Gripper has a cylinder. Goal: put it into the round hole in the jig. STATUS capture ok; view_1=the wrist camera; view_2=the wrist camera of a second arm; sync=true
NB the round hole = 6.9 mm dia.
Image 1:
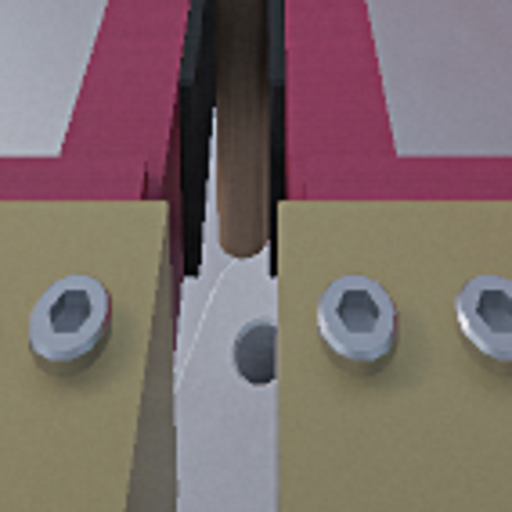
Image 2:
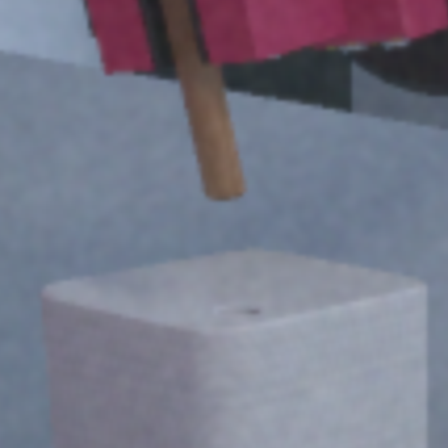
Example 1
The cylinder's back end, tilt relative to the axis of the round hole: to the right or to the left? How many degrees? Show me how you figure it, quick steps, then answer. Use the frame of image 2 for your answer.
Leading end at (226, 198)
20 mm back along its center line: (198, 70)
If it were straight, that would be at (220, 69)
The difference has a component of 22.4 px to the left
At about 6.71 px/mm, that's 22.4 / 6.71 = 3.3 mm
Its back end leans asin(3.3 / 20) = 9° that way, so its leading end points to the right
So: 9 degrees left
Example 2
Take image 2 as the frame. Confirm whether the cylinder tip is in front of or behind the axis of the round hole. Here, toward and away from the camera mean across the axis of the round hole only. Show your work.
Image 2: leading end at (226, 198), round hole at (238, 309)
Image 1: leading end at (243, 238), round hole at (261, 350)
Let g be the gap along the axis, d the offset away from image 2's camera, and s the offset to the right in image 2
s ≈ -1.0 mm
In image 2 it looks 17.7 mm out along the axis: 0.97 g + 0.22 d = 17.7
In image 1 it looks 10.6 mm out along the axis: 0.54 g - 0.83 d - 0.16 s = 10.6
Solving: g = 18.4 mm, d = -0.6 mm
So: In front
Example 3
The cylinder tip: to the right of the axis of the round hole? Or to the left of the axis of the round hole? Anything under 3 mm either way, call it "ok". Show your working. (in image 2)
Leading end at (226, 198), round hole at (238, 309)
Gap along the axis ≈ 18.3 mm
Pushed straight in, it lands at (232, 310)
Its miss has a component of 6.4 px to the left
Scale that way ≈ 6.35 px/mm
Offset = 6.4 / 6.35 = 1.0 mm
So: ok
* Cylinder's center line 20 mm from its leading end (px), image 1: (242, 105)
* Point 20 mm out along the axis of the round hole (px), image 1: (236, 238)
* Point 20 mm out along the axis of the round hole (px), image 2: (232, 186)
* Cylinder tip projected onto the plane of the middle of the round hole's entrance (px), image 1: (265, 340)
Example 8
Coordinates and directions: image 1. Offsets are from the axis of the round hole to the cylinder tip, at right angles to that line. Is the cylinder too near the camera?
No
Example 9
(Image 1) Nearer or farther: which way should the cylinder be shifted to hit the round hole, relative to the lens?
Nearer
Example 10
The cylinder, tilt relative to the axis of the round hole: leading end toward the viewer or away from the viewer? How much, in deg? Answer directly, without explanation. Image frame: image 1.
1 degree toward
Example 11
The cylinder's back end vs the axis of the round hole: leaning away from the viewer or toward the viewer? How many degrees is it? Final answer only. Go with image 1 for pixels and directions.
1 degree away
